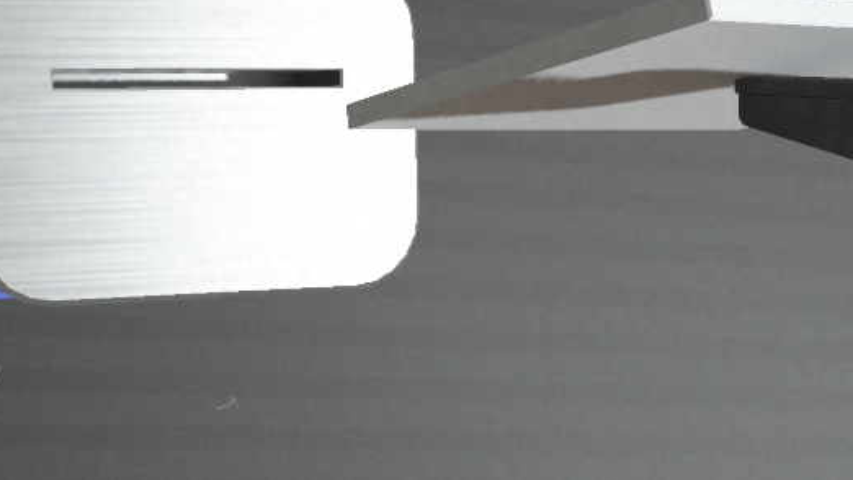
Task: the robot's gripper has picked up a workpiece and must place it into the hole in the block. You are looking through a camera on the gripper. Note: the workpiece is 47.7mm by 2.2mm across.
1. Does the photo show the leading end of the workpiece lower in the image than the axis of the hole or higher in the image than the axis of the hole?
lower
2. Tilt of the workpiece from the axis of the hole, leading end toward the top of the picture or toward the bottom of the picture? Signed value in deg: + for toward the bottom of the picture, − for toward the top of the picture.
+11
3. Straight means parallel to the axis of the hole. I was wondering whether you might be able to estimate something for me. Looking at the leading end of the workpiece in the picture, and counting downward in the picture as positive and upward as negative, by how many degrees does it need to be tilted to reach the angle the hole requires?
-11°
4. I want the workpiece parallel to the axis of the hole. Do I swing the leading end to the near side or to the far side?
far side
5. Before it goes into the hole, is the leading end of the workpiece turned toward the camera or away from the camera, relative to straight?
toward
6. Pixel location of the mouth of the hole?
(201, 78)
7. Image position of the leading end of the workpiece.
(555, 118)
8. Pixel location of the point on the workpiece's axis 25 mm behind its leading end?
(800, 55)
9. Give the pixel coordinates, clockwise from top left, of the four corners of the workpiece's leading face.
(343, 105), (731, 108), (735, 130), (347, 130)
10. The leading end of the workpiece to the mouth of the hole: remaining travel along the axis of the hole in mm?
90.1 mm
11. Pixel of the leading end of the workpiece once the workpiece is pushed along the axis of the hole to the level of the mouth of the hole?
(201, 119)
